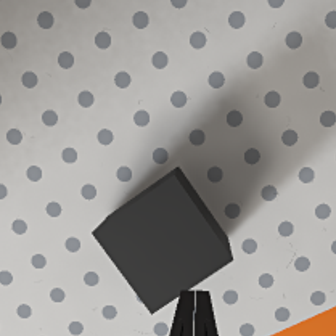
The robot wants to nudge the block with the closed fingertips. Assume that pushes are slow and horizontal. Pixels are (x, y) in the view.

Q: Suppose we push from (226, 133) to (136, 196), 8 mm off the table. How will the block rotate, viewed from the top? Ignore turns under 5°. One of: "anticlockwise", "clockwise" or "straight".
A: anticlockwise
